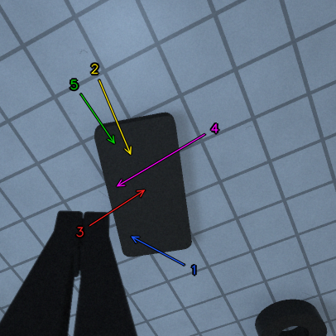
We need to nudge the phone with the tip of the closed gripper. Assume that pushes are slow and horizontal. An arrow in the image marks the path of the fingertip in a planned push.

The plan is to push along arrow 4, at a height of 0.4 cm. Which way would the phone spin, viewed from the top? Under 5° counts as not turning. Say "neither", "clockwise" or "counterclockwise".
counterclockwise
